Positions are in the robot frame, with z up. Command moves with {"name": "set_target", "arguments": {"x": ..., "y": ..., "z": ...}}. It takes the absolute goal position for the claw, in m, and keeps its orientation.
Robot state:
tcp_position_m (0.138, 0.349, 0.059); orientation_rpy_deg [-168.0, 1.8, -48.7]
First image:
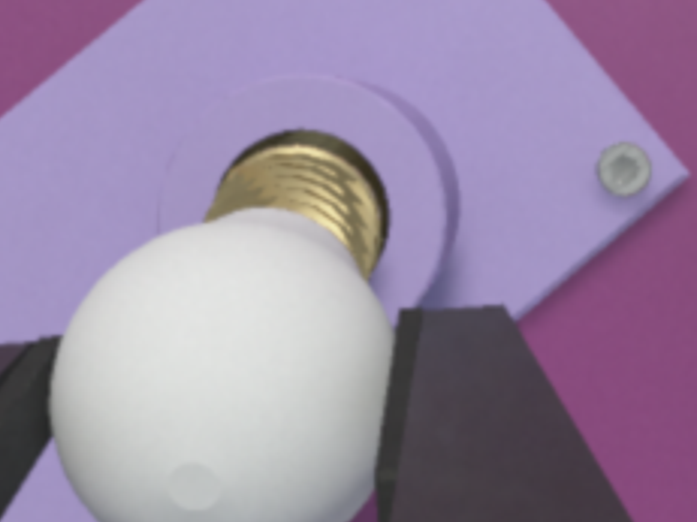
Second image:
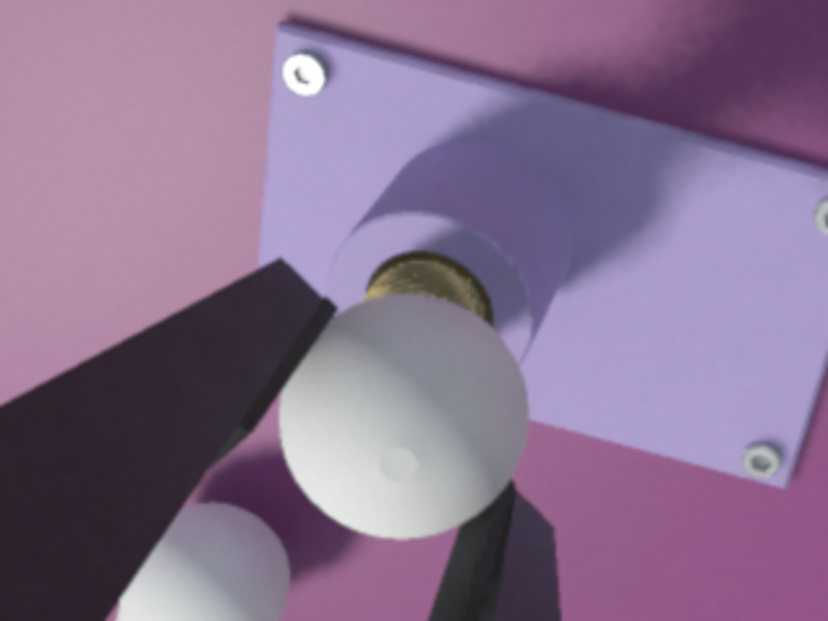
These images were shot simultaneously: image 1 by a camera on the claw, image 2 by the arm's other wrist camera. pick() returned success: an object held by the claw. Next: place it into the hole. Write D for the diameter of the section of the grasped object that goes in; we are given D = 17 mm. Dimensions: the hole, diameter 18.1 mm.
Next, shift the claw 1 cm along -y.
{"name": "set_target", "arguments": {"x": 0.138, "y": 0.339, "z": 0.059}}
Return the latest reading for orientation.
[-168.0, 1.8, -48.7]
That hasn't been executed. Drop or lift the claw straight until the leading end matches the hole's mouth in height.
{"name": "set_target", "arguments": {"x": 0.138, "y": 0.349, "z": 0.056}}
